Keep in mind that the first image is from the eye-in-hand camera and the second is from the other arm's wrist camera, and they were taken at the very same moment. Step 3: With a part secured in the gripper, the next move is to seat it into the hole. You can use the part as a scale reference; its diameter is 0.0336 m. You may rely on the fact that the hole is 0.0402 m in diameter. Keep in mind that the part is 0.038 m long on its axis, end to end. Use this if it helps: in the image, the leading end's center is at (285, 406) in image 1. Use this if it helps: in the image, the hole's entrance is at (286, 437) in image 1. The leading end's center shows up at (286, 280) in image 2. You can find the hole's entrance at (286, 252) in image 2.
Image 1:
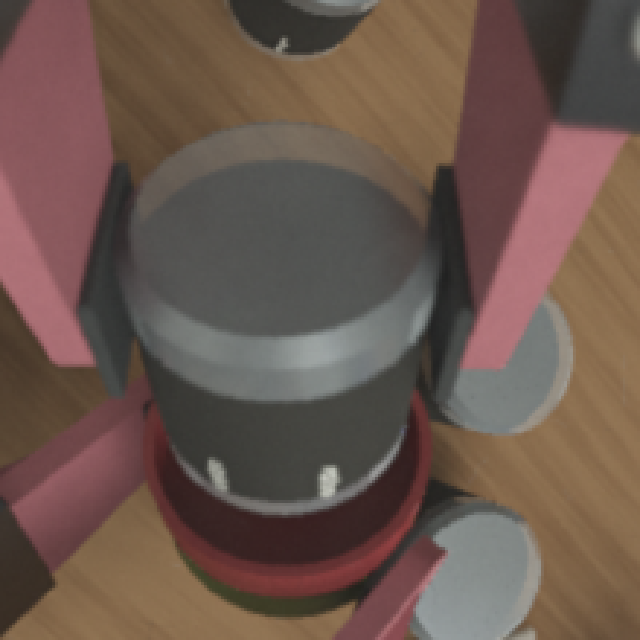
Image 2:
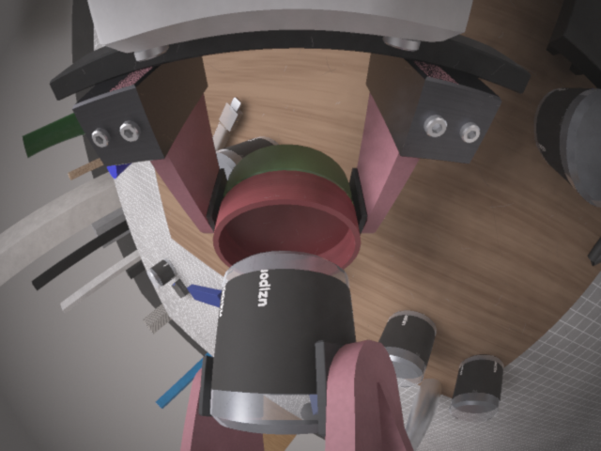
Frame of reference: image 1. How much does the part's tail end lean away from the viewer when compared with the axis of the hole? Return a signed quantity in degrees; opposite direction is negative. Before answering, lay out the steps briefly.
Leading end at (285, 406)
30 mm back along its center line: (279, 267)
If it were straight, that would be at (279, 267)
The difference has a component of 0.0 px toward the viewer
At about 7.16 px/mm, that's 0.0 / 7.16 = 0.0 mm
Its tail end leans asin(0.0 / 30) = 0° that way
Answer: 0
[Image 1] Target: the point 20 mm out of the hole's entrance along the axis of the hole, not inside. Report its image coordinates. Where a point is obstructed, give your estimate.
(283, 365)
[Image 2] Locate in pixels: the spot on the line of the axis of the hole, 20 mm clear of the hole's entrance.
(286, 317)
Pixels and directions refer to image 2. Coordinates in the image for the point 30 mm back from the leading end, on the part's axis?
(286, 393)
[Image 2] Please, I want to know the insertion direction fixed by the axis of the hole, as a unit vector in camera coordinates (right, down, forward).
[-0.02, -0.78, 0.63]
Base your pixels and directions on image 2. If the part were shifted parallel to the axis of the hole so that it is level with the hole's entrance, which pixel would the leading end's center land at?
(286, 252)
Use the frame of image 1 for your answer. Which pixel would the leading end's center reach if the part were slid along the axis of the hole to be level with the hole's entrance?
(286, 437)
